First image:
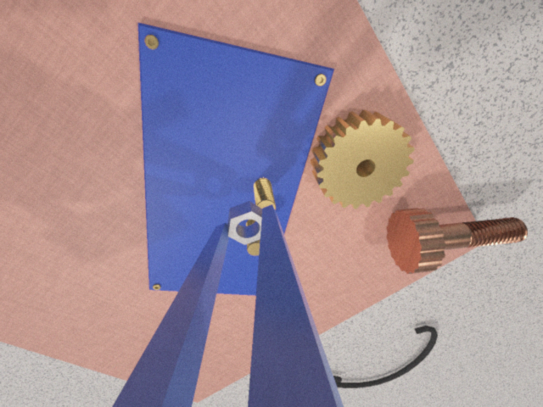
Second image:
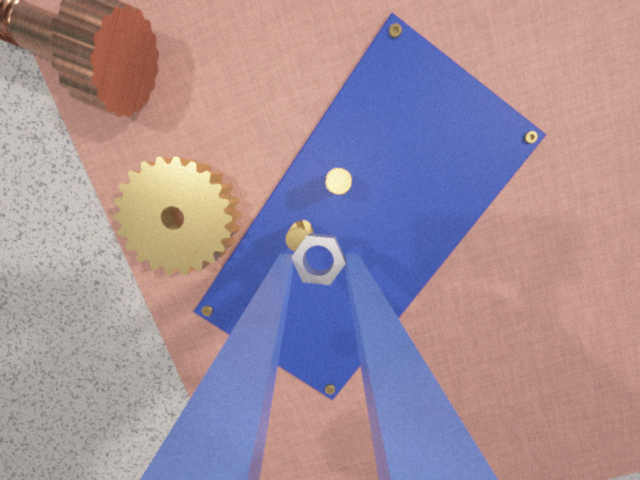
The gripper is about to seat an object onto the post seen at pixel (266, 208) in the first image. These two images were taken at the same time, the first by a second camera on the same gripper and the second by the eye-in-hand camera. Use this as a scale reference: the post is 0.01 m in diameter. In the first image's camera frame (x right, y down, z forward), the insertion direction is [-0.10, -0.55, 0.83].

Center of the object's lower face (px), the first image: (246, 217)
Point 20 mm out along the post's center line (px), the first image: (269, 235)
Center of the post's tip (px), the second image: (297, 240)
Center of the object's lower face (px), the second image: (320, 256)
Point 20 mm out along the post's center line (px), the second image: (292, 251)
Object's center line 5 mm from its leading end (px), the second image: (319, 258)
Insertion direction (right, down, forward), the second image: [0.02, -0.19, 0.98]
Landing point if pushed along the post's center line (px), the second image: (320, 251)
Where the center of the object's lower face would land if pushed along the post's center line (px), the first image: (245, 208)

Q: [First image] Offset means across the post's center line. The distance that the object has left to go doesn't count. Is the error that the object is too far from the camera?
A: No

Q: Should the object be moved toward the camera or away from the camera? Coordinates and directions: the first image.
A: away from the camera

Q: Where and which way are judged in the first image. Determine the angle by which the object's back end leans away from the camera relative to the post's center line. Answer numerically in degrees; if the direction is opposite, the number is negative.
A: 1

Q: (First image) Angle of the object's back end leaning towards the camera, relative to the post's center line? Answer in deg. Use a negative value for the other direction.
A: -1

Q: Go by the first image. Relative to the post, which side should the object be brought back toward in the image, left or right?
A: Right

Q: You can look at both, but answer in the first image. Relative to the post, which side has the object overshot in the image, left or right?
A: Left
